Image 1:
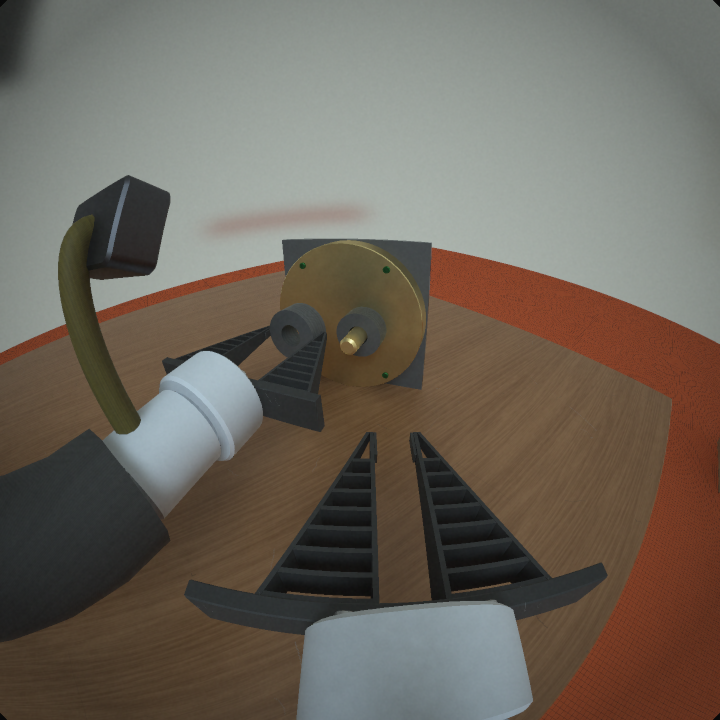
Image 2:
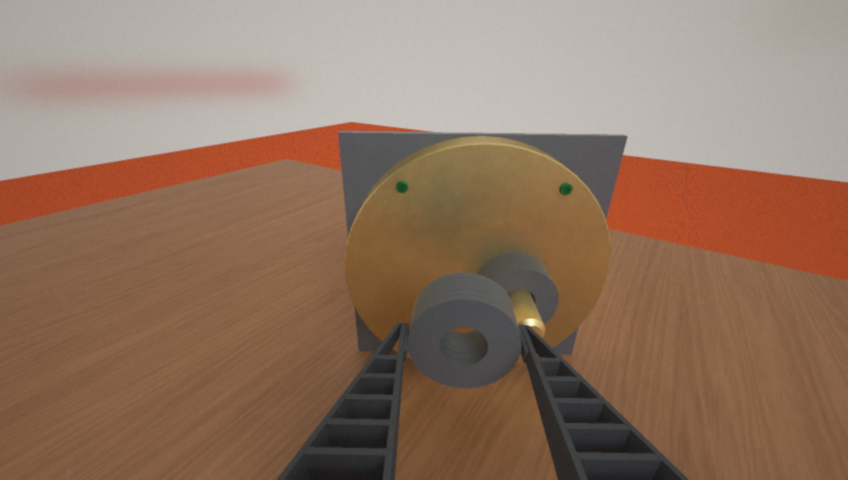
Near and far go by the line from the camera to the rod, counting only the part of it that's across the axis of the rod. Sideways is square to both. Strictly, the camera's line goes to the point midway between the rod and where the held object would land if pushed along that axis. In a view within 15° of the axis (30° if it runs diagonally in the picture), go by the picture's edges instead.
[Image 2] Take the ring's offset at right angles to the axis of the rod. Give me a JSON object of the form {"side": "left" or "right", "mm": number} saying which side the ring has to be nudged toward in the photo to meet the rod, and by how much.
{"side": "right", "mm": 25.1}

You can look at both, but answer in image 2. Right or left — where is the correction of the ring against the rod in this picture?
Right

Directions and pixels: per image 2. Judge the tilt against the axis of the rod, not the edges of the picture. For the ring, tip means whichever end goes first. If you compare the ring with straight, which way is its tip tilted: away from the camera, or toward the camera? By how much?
Away from the camera, 3 degrees

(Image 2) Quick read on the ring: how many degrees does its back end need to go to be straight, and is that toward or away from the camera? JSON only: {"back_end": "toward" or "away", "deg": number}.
{"back_end": "away", "deg": 3}

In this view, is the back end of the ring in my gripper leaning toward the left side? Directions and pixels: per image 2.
Yes

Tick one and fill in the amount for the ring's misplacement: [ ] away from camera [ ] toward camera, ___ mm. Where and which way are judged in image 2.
Toward camera, 26.2 mm
